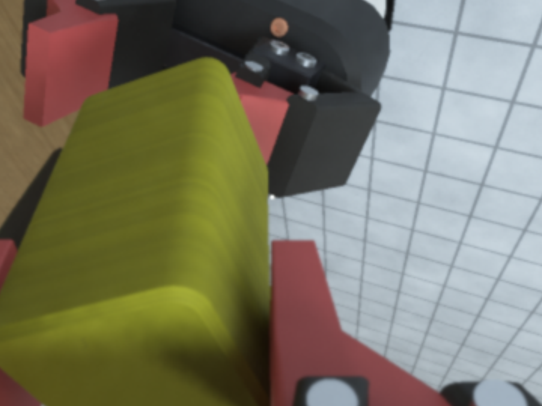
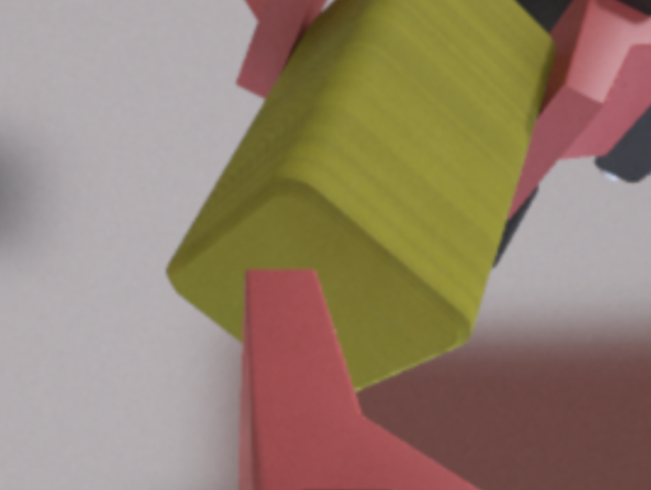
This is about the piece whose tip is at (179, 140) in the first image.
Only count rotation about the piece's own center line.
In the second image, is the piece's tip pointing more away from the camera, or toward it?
toward
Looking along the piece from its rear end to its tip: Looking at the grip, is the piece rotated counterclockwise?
yes
